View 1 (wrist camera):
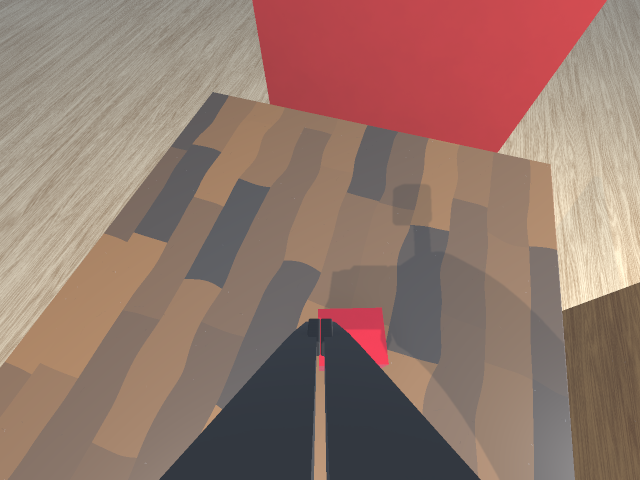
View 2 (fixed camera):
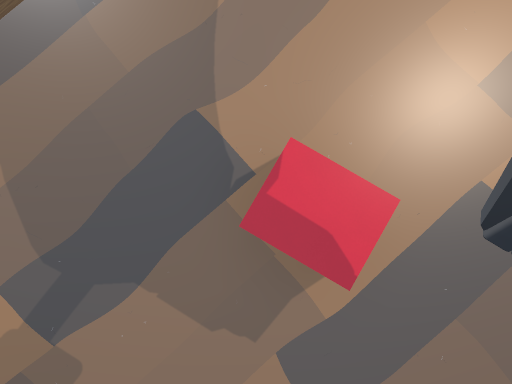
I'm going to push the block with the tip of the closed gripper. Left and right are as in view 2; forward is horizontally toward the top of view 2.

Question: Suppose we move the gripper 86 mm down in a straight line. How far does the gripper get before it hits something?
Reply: About 81 mm
